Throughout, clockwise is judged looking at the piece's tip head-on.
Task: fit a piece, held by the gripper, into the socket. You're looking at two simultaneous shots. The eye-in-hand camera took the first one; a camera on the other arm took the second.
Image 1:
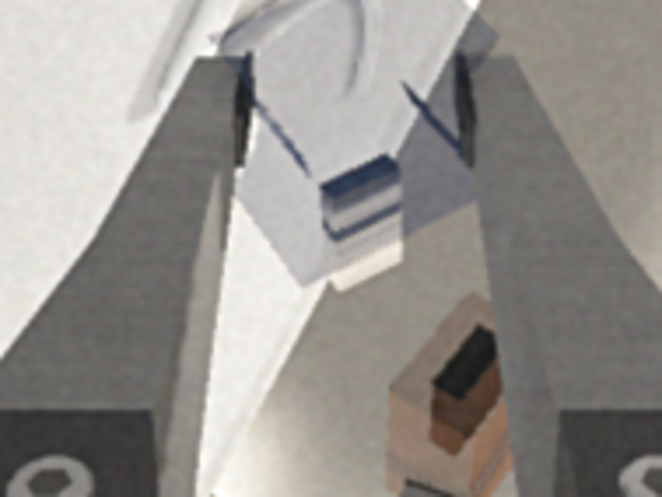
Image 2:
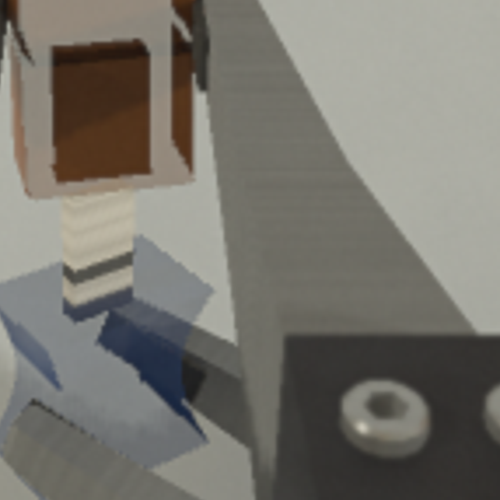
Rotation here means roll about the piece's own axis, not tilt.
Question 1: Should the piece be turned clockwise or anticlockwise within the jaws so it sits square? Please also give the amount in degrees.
31° anticlockwise
